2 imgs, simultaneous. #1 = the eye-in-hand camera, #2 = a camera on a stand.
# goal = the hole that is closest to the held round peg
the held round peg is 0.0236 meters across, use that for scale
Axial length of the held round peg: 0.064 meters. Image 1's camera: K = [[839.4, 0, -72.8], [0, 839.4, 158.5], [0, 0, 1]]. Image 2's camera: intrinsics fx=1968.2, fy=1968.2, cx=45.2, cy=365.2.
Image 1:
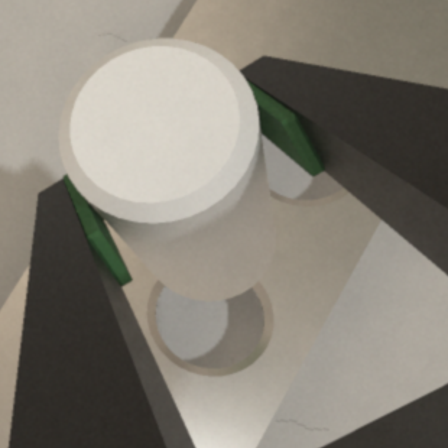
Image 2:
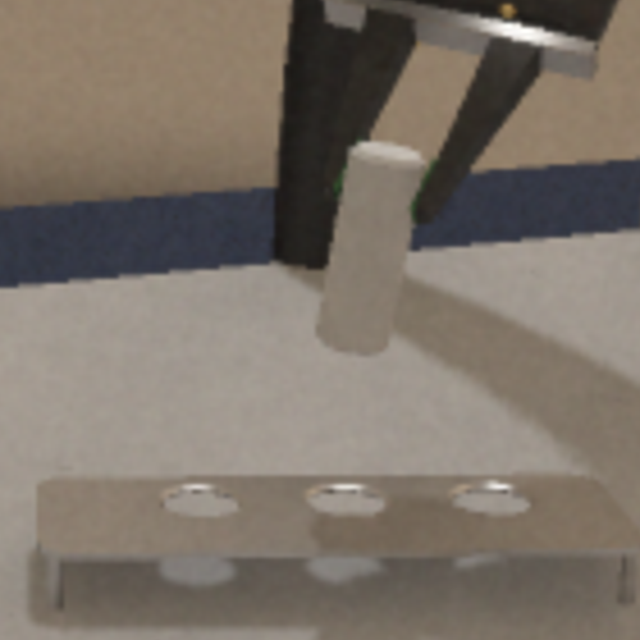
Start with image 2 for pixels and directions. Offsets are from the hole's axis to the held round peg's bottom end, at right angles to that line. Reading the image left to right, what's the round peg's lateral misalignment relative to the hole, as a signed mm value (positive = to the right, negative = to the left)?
-1.2 mm
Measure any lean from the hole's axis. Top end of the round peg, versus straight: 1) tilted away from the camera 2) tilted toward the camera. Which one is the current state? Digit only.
2
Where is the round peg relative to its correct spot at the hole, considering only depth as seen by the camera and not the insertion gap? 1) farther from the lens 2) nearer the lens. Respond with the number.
2
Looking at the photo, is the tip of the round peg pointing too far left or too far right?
It's pointing too far left.
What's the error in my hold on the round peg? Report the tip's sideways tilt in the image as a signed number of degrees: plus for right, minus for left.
-8°
